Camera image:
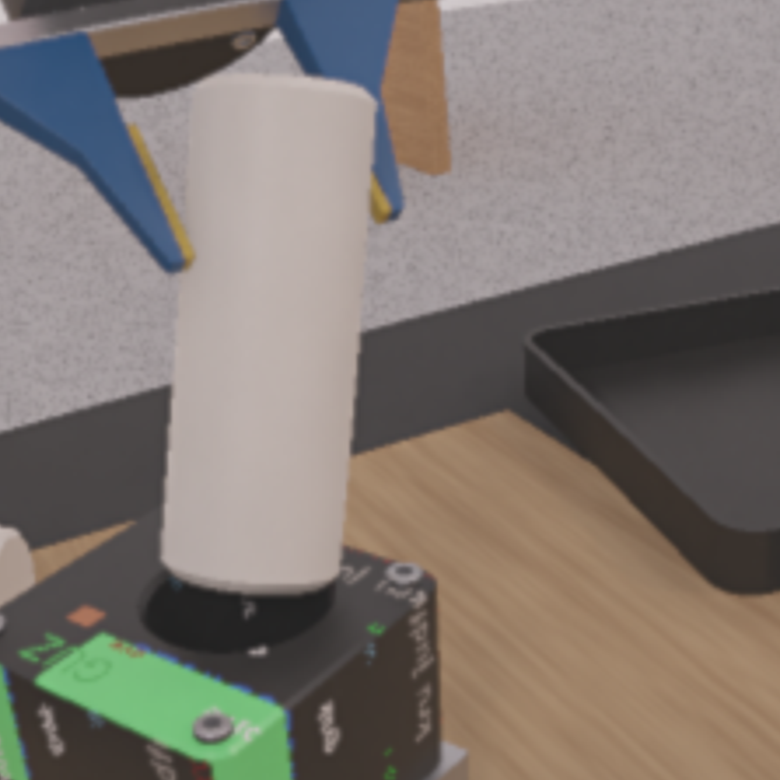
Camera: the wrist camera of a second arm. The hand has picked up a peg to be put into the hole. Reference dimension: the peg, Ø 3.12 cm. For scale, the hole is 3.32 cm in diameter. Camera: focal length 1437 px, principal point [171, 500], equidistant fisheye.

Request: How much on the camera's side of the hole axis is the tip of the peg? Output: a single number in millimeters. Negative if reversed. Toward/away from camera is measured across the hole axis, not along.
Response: 1.6
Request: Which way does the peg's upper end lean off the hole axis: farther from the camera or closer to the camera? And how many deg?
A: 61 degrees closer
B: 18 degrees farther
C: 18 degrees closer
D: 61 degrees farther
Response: B
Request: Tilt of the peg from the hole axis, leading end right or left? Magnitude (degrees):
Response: left, 11 degrees
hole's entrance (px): [236, 596]
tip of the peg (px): [249, 574]
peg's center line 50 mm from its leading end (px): [271, 288]
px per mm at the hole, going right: 5.6
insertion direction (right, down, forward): [0.13, 0.88, 0.46]
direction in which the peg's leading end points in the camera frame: [-0.07, 0.98, 0.17]
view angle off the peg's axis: 78 degrees
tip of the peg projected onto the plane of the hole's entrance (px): [252, 599]
